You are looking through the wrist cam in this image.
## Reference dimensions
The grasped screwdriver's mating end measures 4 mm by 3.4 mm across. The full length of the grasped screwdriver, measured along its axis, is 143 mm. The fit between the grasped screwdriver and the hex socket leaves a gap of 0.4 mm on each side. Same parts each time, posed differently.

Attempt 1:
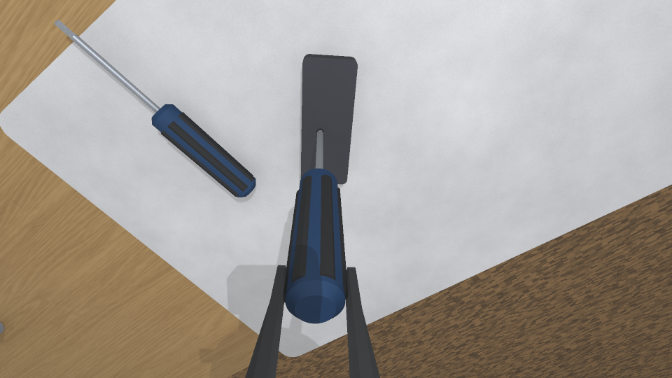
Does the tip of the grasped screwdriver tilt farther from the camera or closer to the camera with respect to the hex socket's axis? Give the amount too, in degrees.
0 degrees

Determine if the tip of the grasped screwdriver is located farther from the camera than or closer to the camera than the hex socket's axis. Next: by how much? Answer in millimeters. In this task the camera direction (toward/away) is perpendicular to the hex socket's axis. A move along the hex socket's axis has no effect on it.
0 mm
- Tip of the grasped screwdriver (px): (320, 132)
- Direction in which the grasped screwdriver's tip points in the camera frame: [-0.03, -0.51, 0.86]

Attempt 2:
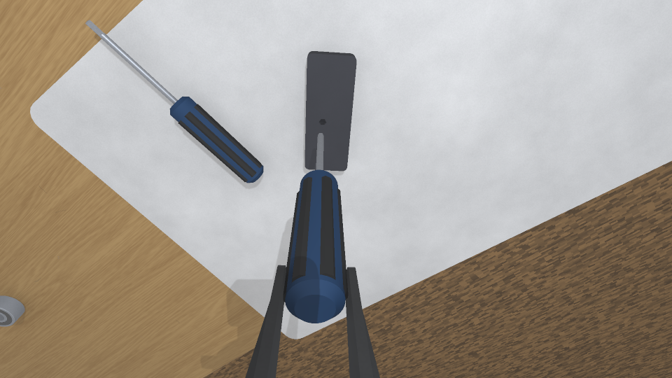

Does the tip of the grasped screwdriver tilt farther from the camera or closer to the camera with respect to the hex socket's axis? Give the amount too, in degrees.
0 degrees

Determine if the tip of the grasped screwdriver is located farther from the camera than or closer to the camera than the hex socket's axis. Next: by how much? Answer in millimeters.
0 mm
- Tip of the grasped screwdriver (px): (320, 135)
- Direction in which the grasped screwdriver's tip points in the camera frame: [-0.03, -0.49, 0.87]

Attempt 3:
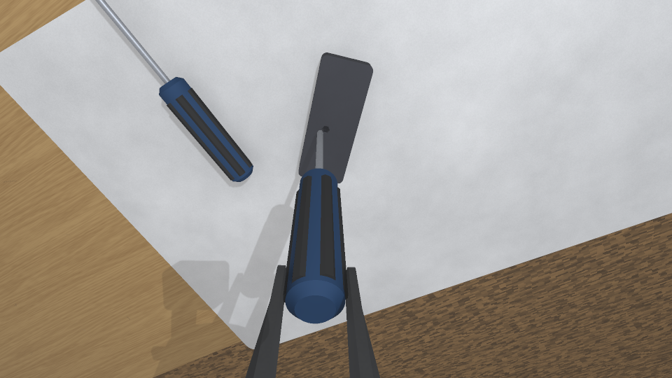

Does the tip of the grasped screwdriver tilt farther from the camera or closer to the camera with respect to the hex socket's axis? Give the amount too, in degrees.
0 degrees

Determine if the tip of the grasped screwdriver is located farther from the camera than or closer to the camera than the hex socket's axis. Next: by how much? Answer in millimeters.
0 mm
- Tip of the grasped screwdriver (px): (320, 132)
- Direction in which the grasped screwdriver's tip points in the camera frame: [-0.03, -0.51, 0.86]
